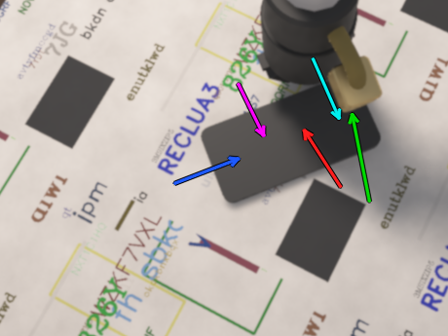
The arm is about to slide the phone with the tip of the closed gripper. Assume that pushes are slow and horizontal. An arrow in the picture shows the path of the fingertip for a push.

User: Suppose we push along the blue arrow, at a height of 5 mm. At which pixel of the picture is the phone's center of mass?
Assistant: (290, 137)

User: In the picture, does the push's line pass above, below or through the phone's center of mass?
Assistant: Through it

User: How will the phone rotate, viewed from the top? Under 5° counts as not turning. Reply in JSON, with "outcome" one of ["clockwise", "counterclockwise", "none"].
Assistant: {"outcome": "none"}
